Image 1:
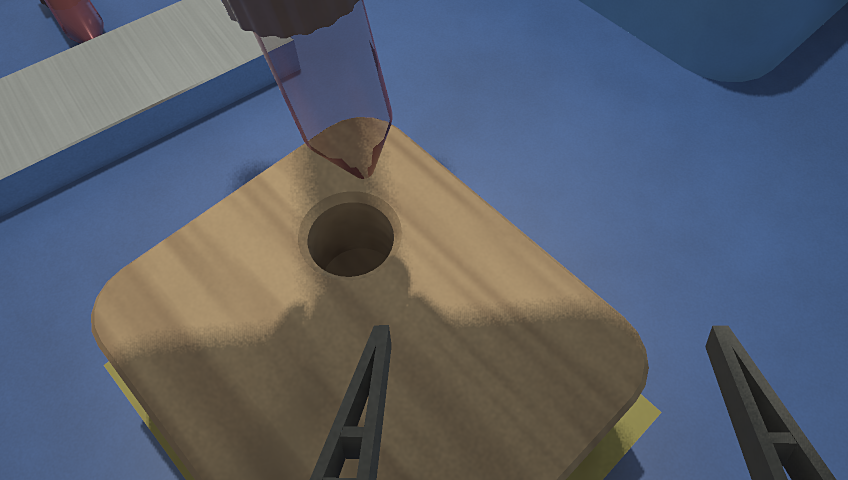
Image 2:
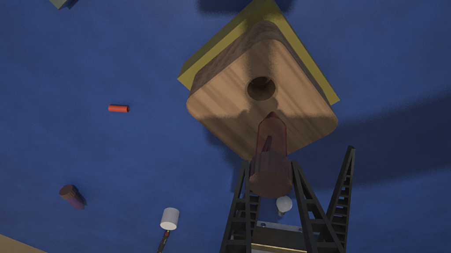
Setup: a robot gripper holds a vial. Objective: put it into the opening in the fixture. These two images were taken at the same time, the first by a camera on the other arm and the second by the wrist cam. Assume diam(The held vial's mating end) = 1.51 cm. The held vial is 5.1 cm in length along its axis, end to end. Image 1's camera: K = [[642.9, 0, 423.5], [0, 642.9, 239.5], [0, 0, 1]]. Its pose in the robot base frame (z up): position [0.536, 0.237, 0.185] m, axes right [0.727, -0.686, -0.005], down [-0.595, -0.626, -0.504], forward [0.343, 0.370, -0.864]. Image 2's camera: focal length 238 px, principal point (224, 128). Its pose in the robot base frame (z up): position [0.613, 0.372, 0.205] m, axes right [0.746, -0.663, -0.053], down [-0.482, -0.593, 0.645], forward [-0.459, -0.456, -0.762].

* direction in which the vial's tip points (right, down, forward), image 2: [0.18, -0.64, 0.75]
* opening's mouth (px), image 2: (261, 90)
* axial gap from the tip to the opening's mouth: 24.1 mm
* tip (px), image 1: (364, 170)
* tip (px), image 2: (272, 114)
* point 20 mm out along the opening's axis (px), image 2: (263, 108)
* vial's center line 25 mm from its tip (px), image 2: (271, 143)
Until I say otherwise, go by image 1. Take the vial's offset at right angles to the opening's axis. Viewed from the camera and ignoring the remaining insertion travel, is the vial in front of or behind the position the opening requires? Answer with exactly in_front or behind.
in_front
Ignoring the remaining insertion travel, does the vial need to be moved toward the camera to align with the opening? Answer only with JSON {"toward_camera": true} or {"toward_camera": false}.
{"toward_camera": false}
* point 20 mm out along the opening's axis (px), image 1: (338, 179)
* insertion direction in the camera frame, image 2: [0.05, -0.64, 0.76]
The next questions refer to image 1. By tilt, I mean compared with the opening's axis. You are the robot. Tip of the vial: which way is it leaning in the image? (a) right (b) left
a
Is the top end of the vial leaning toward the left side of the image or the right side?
Left side
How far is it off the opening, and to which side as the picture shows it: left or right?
4.8 mm to the right
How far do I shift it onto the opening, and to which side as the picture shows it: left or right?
4.8 mm to the left
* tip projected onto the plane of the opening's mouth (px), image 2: (268, 92)
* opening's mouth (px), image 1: (349, 234)
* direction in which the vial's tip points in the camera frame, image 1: [0.13, 0.49, 0.86]
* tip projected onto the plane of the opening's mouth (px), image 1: (373, 238)
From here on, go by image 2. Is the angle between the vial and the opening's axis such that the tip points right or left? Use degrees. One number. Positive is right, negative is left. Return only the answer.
7
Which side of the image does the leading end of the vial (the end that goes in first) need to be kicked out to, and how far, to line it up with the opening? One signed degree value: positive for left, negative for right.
7°
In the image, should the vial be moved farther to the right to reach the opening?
No
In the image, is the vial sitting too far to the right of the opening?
Yes
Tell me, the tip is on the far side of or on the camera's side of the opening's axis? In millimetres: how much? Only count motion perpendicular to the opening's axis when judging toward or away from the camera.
2.3 mm to the far side
